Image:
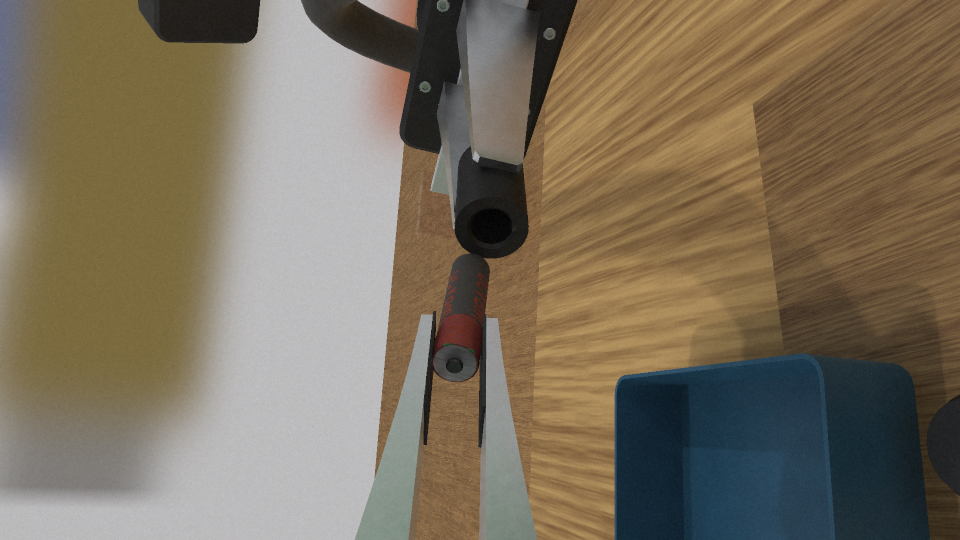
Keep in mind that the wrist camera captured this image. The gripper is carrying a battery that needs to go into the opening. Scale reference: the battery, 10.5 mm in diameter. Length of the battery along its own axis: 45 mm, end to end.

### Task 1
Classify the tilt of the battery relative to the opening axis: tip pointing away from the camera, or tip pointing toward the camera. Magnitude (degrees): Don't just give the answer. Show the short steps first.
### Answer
Tip at (470, 270)
30 mm back along its center line: (460, 328)
If it were straight, that would be at (468, 346)
The difference has a component of 16.2 px toward the camera
At about 3.1 px/mm, that's 16.2 / 3.1 = 5.2 mm
Its tail end leans asin(5.2 / 30) = 10° that way, so its tip points away from the camera
Answer: away, 10°
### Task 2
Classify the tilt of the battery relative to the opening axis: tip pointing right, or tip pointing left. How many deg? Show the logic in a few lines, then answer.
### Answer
Tip at (470, 270)
30 mm back along its center line: (460, 328)
If it were straight, that would be at (468, 346)
The difference has a component of 7.9 px left
At about 4.23 px/mm, that's 7.9 / 4.23 = 1.9 mm
Its tail end leans asin(1.9 / 30) = 4° that way, so its tip points right
Answer: right, 4°
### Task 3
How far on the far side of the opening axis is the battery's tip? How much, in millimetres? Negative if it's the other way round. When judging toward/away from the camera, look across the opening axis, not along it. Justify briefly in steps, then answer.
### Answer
Tip at (470, 270), opening at (491, 228)
Gap along the axis ≈ 1.7 mm
Pushed straight in, it lands at (470, 266)
Its miss has a component of 37.7 px away from the camera
Scale that way ≈ 3.01 px/mm
Offset = 37.7 / 3.01 = 12.5 mm
Answer: +12.5
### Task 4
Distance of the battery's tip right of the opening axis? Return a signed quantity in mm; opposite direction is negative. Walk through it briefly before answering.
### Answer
Tip at (470, 270), opening at (491, 228)
Gap along the axis ≈ 1.7 mm
Pushed straight in, it lands at (470, 266)
Its miss has a component of 20.5 px left
Scale that way ≈ 3.7 px/mm
Offset = 20.5 / 3.7 = 5.5 mm
Answer: -5.5
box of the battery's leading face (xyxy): [452, 253, 489, 286]
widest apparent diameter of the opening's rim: 42 px
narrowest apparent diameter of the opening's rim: 35 px
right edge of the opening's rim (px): (512, 228)
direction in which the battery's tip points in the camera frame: [0.07, -0.46, 0.89]
